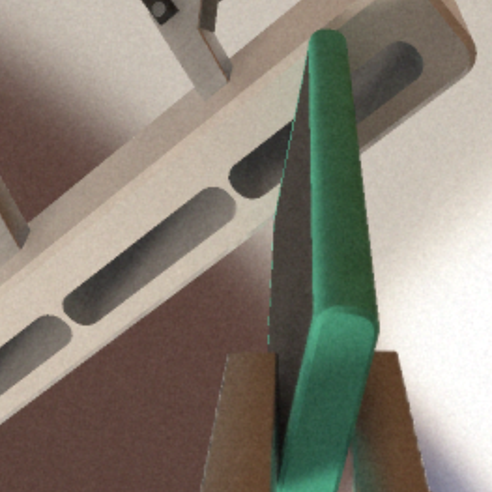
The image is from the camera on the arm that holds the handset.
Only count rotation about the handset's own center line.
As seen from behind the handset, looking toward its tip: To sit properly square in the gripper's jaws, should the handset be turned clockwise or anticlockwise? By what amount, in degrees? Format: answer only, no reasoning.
12° anticlockwise
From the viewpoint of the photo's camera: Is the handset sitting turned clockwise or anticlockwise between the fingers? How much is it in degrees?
12° clockwise
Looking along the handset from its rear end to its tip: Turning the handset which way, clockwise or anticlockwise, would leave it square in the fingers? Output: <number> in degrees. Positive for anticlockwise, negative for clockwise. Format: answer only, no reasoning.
12
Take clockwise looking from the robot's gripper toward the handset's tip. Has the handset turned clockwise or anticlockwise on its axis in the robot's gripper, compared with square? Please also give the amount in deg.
12° clockwise
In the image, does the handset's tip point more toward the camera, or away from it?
away
